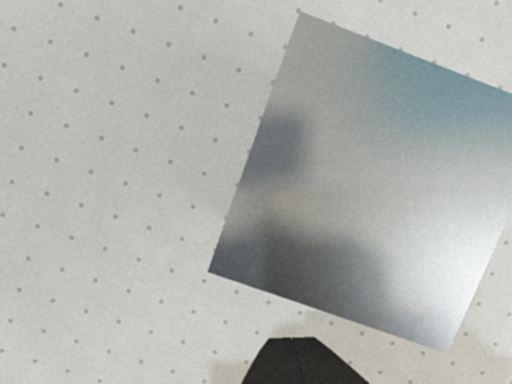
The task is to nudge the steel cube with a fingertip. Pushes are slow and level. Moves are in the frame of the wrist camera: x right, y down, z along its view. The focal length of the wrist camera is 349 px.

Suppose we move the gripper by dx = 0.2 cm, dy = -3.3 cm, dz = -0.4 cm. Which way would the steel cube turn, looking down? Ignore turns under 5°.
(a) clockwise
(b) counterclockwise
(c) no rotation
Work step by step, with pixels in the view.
The push goes from [291, 363] to [300, 241].
In the view, it goes mostly up.
The center of mass is at [342, 181]. Projected to the push's height, it's at [360, 187].
The push's line passes left of the center of mass.
Pushing up, left of the center of mass, turns it clockwise.
Answer: a
